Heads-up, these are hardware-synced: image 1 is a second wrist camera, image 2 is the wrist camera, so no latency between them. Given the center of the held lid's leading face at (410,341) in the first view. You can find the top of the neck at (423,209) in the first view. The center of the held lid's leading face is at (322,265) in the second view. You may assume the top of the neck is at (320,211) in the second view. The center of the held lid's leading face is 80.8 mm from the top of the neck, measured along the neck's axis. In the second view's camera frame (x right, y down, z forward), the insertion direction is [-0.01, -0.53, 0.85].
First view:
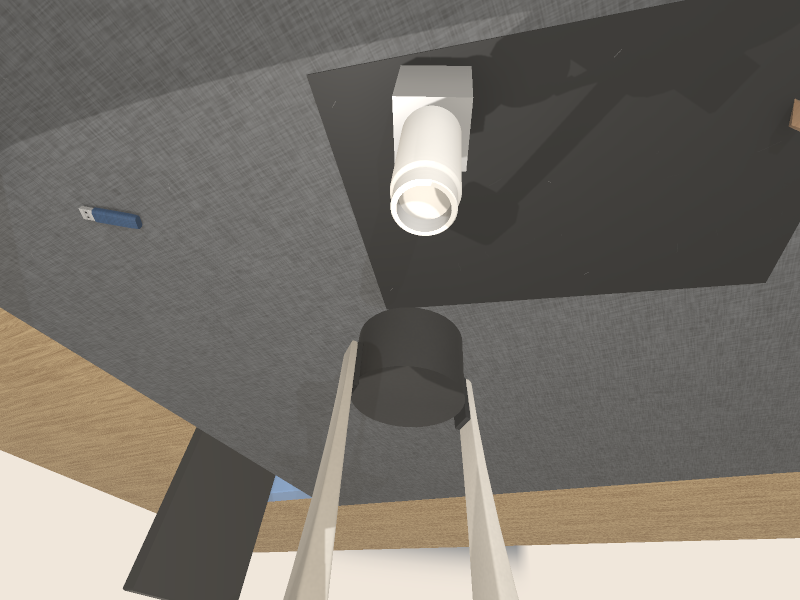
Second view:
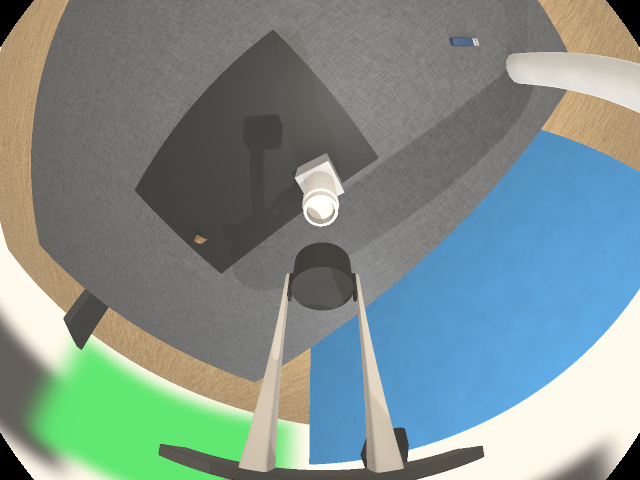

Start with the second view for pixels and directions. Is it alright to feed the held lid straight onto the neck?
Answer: Yes. It's lined up and straight, so slide it straight on.
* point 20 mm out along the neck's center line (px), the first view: (421,235)
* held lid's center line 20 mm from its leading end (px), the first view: (407,390)
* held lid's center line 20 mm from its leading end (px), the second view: (322,286)
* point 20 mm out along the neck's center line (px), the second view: (321,221)
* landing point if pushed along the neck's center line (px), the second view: (320,211)
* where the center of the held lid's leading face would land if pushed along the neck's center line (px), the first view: (423,209)
